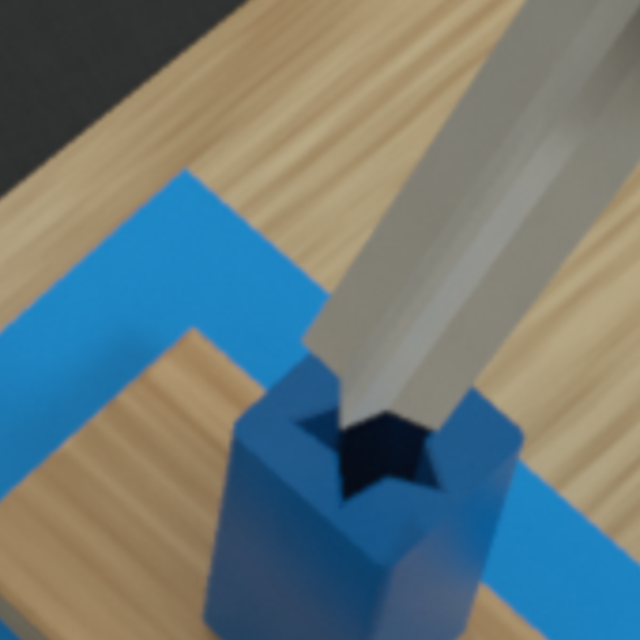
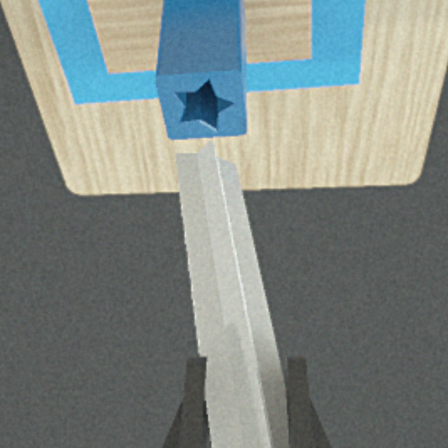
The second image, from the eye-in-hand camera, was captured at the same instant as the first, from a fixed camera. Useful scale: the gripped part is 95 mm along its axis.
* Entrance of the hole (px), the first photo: [378, 432]
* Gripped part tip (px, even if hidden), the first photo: [378, 370]
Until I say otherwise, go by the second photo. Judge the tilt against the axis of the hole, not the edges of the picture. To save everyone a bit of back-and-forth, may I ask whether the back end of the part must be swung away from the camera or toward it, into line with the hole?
Away
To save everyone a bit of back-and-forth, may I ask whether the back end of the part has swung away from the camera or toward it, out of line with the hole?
Toward
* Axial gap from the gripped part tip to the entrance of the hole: 19 mm
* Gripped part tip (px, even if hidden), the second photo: [203, 165]
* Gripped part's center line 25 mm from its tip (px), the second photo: [213, 225]
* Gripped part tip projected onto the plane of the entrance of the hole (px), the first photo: [360, 452]
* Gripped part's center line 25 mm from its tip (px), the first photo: [457, 258]
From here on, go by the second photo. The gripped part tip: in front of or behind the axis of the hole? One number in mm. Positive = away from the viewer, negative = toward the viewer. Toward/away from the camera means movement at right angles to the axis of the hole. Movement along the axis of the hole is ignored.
3
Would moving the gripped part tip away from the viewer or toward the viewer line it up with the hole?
Toward
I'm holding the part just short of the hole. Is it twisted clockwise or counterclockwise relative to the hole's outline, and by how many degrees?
Clockwise, 5 degrees.
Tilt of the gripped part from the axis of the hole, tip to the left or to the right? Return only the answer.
Left
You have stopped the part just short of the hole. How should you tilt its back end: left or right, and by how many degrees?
Left, 7°
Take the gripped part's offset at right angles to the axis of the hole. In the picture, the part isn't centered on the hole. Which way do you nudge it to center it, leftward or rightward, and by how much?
Leftward, 1 mm
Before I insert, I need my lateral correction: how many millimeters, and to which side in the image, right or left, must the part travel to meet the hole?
1 mm, left
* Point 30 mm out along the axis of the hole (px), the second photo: [199, 186]
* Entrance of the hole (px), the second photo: [202, 107]
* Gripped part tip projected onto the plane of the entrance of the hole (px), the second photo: [204, 115]
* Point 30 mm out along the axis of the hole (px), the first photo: [409, 303]
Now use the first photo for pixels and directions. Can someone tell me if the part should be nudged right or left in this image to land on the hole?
It should be nudged right.
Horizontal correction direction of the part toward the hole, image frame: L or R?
R
